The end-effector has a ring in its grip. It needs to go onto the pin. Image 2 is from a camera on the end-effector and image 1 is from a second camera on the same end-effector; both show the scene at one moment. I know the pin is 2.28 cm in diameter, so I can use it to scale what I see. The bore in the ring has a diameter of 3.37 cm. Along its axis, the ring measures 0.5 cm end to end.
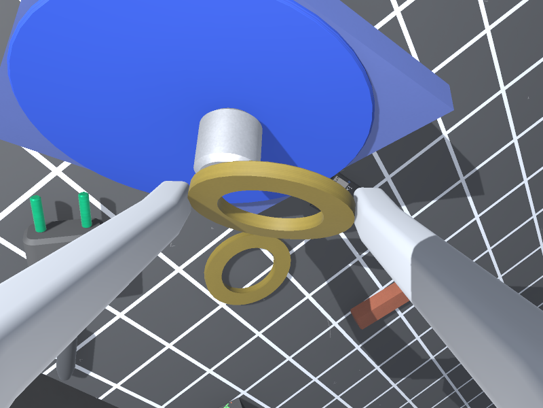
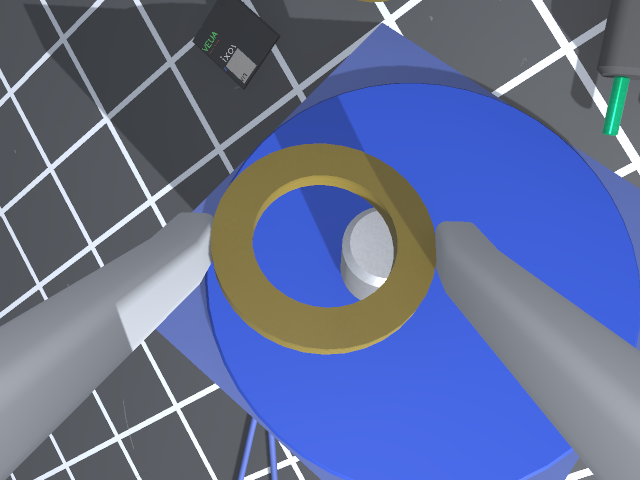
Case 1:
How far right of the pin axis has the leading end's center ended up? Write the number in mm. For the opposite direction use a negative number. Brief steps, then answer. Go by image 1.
Leading end at [272, 199], pin at [226, 176]
Gap along the axis ≈ 11.0 mm
Pushed straight on, it lands at [273, 169]
Its miss has a component of 46.3 px right
Scale that way ≈ 2.99 px/mm
Offset = 46.3 / 2.99 = 15.5 mm
Answer: 15.5
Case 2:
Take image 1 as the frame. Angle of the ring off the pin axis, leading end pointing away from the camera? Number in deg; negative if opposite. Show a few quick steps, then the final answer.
If it were straight, the ring would be seen about 63° from end-on
It's seen about 68° from end-on
Its back end leans 68 - 63 = 5° farther from the camera, so its leading end points closer to the camera
Answer: -5
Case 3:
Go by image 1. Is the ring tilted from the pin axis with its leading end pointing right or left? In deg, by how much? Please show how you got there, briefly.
Leading end at [272, 199]
10 mm back along its center line: [267, 228]
If it were straight, that would be at [271, 228]
The difference has a component of 3.1 px left
At about 3.24 px/mm, that's 3.1 / 3.24 = 1.0 mm
Its back end leans asin(1.0 / 10) = 6° that way, so its leading end points right
Answer: right, 6 degrees
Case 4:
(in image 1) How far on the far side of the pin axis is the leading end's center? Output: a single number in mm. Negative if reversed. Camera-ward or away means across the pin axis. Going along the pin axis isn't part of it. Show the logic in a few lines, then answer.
Image 1: leading end at [272, 199], pin at [226, 176]
Image 2: leading end at [323, 246], pin at [386, 243]
Let g be the gap along the axis, d the offset away from image 1's camera, and s the offset to the right in image 1
s ≈ 15.5 mm
In image 1 it looks 5.9 mm out along the axis: 0.87 g + 0.49 d - 0.03 s = 5.9
In image 2 it looks -4.6 mm out along the axis: 0.37 g + 0.92 d - 0.16 s = -4.6
Solving: g = 11.1 mm, d = -6.8 mm
Answer: -6.8
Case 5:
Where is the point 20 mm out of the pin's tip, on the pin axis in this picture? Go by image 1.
[221, 230]
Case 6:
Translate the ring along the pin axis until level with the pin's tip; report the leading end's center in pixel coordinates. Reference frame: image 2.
[323, 261]
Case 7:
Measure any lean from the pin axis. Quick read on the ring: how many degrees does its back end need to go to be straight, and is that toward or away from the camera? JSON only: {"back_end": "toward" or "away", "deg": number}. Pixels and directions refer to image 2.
{"back_end": "toward", "deg": 5}
